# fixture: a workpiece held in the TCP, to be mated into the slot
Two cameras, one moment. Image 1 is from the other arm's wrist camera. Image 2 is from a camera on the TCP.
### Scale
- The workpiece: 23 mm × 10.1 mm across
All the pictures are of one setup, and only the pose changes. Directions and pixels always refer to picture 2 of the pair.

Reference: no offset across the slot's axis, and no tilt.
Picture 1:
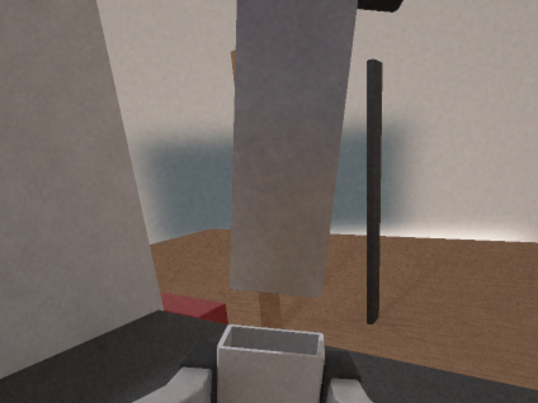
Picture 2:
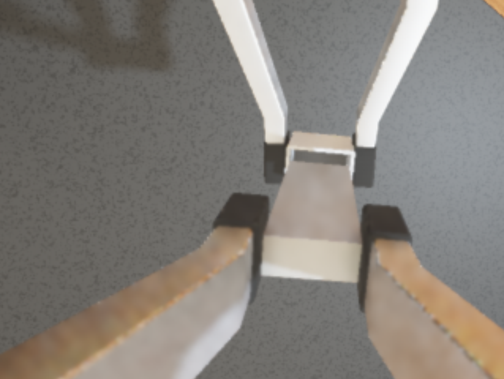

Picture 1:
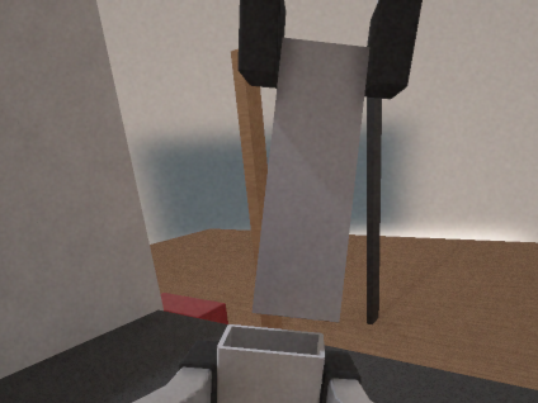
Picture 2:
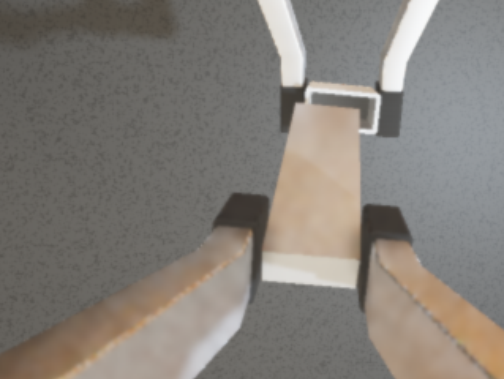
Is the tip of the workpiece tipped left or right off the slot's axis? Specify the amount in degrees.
3 degrees right
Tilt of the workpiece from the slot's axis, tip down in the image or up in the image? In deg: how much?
21 degrees up
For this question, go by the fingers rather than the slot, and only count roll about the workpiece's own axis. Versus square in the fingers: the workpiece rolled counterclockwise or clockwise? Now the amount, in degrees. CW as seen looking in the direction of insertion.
0 degrees
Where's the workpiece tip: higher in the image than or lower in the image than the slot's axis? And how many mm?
1.7 mm lower
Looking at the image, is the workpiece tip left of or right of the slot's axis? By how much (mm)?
5.7 mm left
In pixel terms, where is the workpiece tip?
x=326, y=117
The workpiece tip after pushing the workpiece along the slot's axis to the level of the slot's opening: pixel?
x=326, y=115
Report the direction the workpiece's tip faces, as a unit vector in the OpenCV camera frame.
[0.03, -0.56, 0.83]

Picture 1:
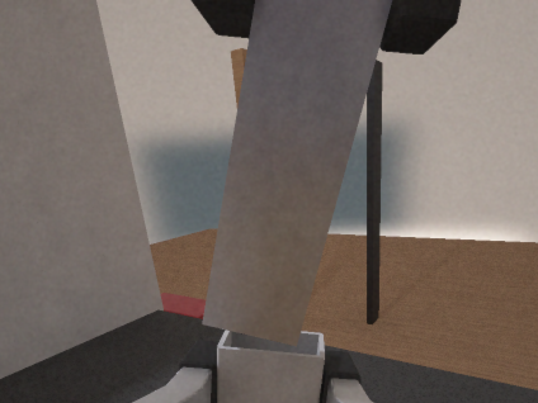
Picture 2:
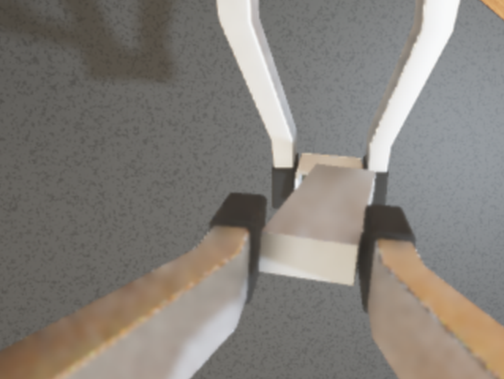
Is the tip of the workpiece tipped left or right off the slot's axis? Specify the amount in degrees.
9 degrees right
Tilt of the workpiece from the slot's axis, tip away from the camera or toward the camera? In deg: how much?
2 degrees away
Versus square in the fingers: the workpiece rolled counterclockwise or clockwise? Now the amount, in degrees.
0 degrees
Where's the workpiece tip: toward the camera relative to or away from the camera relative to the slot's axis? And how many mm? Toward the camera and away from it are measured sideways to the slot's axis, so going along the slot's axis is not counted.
6.8 mm toward
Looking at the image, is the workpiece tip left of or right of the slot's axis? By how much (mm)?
6.0 mm right
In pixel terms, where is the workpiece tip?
x=344, y=179
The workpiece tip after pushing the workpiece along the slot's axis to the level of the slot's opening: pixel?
x=344, y=175
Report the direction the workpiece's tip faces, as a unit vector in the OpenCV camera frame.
[0.13, -0.20, 0.97]

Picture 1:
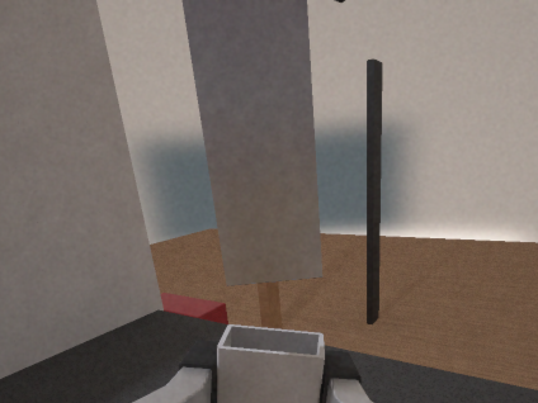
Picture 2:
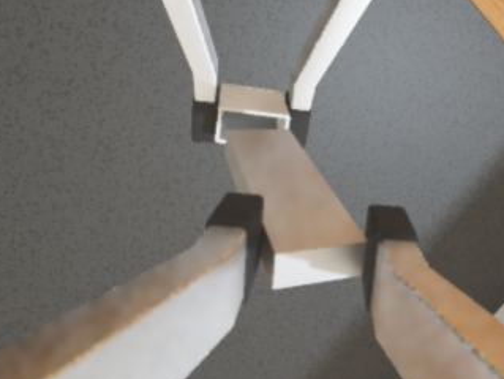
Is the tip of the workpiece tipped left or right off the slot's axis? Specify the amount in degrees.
10 degrees left
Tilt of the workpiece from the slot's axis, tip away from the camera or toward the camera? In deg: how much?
2 degrees toward
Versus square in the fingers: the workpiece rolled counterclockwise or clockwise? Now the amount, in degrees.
1 degree clockwise
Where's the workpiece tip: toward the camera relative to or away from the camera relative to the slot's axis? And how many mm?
2.2 mm toward
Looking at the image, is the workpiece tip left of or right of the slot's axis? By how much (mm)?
1.2 mm right
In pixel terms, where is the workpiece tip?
x=257, y=142
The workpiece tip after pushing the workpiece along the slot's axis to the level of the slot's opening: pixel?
x=255, y=123
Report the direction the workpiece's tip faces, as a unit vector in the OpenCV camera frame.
[-0.36, -0.42, 0.83]
